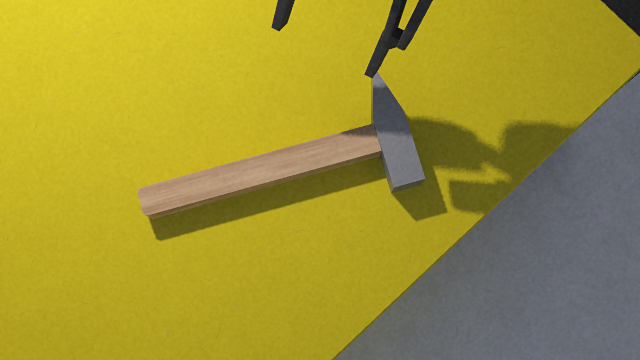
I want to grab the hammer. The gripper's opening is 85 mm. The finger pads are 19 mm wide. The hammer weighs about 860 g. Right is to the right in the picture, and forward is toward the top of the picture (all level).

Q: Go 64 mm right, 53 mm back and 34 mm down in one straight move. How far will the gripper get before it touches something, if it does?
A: All the way
